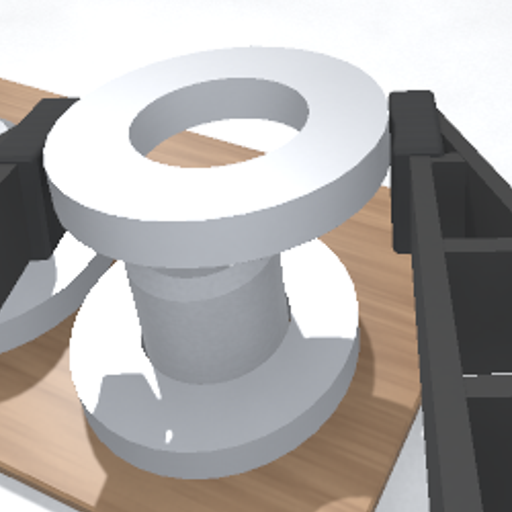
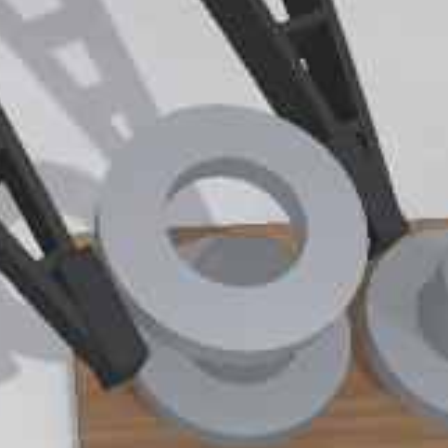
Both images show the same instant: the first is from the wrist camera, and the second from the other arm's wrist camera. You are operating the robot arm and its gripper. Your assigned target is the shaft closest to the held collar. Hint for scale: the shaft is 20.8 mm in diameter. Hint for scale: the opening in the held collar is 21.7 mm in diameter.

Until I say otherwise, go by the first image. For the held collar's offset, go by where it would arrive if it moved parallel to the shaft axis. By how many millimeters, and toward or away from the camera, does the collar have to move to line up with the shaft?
3.2 mm away from the camera.
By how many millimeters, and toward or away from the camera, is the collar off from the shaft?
3.2 mm toward the camera.
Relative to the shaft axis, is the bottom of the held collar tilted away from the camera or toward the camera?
toward
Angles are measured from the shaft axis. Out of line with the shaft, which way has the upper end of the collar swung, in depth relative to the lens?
Away from the lens
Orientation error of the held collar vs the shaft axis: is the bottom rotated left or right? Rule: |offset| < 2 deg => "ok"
ok
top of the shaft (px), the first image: (199, 229)
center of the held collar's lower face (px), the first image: (226, 162)
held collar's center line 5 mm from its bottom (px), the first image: (221, 127)
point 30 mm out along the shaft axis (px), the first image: (163, 43)
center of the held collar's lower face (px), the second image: (228, 238)
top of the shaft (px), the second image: (253, 278)
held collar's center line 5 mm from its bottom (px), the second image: (234, 224)
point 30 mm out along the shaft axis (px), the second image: (280, 168)
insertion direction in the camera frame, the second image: [-0.01, 0.36, 0.93]
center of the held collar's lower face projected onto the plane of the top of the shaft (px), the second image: (219, 283)
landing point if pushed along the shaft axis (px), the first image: (238, 238)
